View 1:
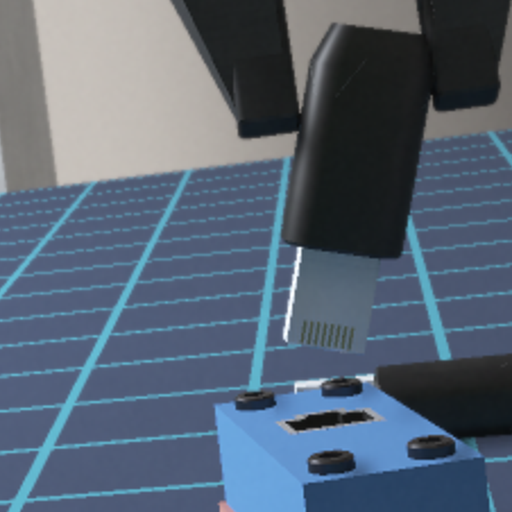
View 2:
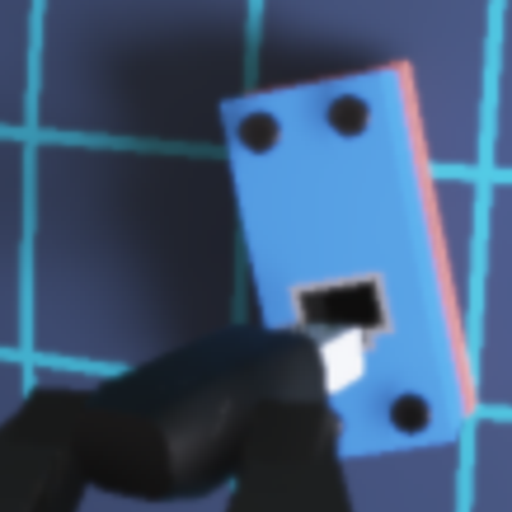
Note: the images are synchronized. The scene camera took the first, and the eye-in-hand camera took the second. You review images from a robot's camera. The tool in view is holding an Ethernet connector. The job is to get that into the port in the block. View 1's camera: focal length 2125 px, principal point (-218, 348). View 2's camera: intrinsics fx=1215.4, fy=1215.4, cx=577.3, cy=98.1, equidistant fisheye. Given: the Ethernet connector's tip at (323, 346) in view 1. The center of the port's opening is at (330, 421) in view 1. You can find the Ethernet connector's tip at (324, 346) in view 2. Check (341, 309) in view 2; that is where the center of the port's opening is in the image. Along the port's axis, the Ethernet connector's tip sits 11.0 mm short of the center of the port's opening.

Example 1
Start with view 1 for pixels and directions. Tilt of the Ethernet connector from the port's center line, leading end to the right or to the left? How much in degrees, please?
Left, 15.6°
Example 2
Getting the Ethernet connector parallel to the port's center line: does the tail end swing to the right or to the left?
Left
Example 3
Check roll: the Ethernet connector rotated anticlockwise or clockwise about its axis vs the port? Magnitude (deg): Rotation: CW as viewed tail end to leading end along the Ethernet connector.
Clockwise, 10.5°
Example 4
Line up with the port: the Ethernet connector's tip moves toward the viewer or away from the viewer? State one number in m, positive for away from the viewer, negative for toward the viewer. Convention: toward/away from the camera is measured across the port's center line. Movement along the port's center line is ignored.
-0.0031
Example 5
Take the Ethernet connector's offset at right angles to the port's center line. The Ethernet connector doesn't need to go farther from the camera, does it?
No, it doesn't.
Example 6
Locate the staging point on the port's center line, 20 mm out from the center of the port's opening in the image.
(315, 291)
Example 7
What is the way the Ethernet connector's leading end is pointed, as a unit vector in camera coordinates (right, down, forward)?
[-0.12, 0.98, 0.18]
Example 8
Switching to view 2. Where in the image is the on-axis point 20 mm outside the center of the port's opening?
(312, 340)
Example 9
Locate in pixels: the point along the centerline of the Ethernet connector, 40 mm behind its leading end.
(164, 432)
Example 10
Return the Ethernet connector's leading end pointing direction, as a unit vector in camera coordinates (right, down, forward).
[0.27, -0.07, 0.96]
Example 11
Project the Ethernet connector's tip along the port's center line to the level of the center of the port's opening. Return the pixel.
(339, 329)
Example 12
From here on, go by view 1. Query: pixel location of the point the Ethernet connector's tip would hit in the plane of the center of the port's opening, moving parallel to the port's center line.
(330, 416)
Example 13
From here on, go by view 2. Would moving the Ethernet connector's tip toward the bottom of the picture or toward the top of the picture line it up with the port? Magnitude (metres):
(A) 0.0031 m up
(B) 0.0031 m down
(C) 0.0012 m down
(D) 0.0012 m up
A
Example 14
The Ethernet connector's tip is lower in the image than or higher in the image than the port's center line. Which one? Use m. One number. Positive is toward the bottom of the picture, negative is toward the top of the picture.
0.0031
